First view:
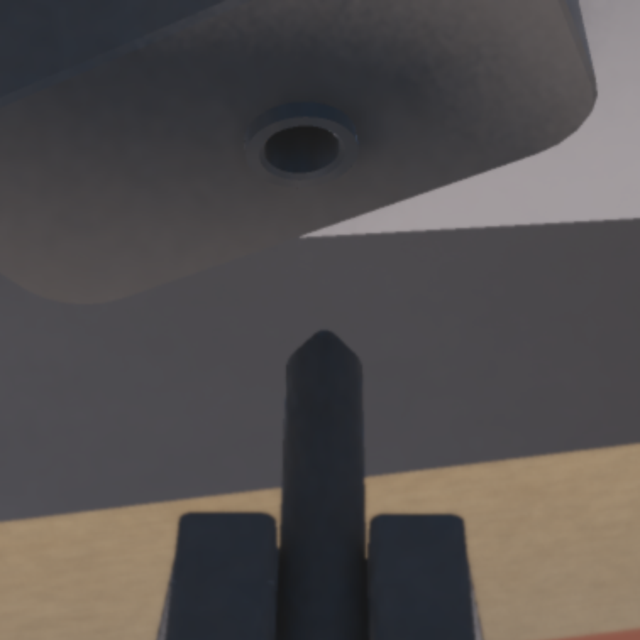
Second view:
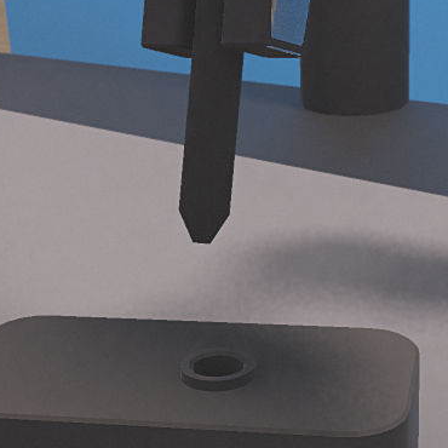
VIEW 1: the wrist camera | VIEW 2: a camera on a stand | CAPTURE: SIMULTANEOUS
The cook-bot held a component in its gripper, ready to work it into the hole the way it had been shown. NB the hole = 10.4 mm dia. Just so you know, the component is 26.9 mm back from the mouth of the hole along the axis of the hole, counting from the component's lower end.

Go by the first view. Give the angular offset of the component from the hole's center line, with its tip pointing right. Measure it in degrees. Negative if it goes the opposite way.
5

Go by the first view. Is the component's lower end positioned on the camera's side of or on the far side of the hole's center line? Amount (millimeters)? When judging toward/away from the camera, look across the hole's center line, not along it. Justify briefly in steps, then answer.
The first view: tip at [324, 339], hole at [302, 154]
The second view: tip at [201, 243], hole at [217, 363]
Let g be the gap along the axis, d the offset away from the first view's camera, and s the offset to the right in the first view
s ≈ 0.1 mm
In the first view it looks 23.4 mm out along the axis: 0.8 g + 0.6 d = 23.4
In the second view it looks 23.1 mm out along the axis: 0.9 g - 0.35 d - 0.26 s = 23.1
Solving: g = 26.9 mm, d = 3.1 mm
Answer: 3.1 mm to the far side

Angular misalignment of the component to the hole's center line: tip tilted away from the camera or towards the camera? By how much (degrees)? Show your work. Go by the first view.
If it were straight, the component would be seen about 62° from end-on
It's seen about 41° from end-on
Its back end leans 62 - 41 = 21° towards the camera, so its tip points away from the camera
Answer: 21 degrees away
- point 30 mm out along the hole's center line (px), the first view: [325, 350]
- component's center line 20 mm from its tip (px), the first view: [323, 451]
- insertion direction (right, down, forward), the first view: [-0.13, -0.94, 0.32]
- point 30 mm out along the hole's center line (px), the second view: [209, 223]
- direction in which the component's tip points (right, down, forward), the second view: [-0.09, 0.99, 0.09]
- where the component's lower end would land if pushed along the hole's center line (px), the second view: [209, 369]
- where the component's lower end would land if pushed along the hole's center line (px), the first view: [304, 167]
